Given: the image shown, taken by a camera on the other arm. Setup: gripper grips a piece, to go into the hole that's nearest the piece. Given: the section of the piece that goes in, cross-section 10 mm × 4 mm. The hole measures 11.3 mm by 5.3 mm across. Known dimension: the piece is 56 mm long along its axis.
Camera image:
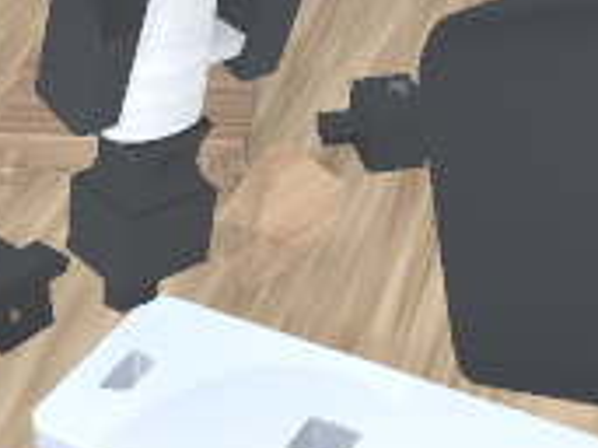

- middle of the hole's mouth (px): (128, 371)
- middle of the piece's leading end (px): (132, 300)
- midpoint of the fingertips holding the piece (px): (160, 81)
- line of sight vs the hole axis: 51 deg
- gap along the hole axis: 11.8 mm
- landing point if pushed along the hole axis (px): (137, 356)

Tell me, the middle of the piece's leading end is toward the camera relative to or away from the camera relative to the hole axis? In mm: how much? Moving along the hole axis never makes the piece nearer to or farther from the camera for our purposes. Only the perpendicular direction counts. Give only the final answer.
away, 4.0 mm

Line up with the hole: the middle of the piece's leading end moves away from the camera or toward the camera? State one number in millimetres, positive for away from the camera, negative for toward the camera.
-4.0

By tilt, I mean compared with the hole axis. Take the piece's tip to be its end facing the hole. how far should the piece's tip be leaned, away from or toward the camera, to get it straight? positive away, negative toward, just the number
-3°

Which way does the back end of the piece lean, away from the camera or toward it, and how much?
Toward the camera, 3 degrees.

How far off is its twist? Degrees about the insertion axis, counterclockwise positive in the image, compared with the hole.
-19

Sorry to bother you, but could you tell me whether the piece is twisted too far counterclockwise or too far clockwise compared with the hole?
Clockwise

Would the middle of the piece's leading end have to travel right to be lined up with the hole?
no

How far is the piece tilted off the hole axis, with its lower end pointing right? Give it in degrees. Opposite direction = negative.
-9

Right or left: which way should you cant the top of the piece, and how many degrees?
Left, 9 degrees
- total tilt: 9 deg
